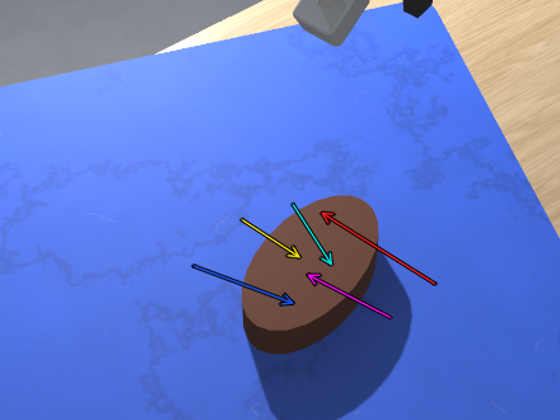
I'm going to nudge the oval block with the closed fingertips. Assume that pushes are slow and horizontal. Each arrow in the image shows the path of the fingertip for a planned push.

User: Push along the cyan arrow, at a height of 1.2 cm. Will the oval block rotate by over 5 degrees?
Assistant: Yes
